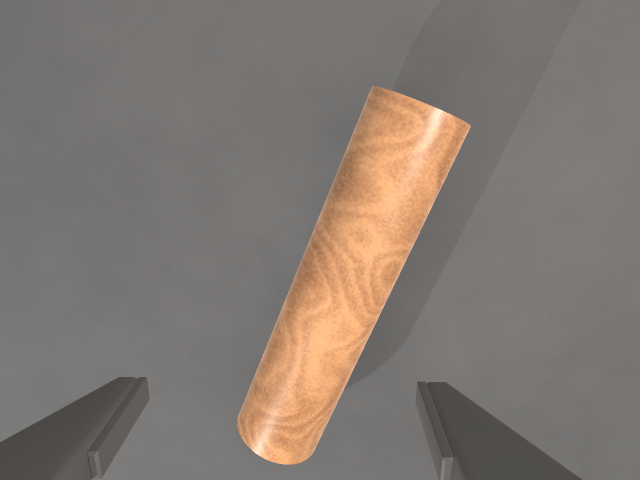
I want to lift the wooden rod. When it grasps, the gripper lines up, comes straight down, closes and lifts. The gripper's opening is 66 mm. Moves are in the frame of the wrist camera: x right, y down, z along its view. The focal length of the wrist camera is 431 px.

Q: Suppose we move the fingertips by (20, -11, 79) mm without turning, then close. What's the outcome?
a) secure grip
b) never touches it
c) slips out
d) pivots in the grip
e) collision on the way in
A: a

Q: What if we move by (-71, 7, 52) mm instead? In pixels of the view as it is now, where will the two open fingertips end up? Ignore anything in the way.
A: (13, 357) and (191, 359)

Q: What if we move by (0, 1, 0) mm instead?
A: (149, 393) and (415, 397)

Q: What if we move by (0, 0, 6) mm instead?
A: (157, 380) and (410, 383)

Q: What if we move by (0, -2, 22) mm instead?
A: (177, 355) and (399, 358)
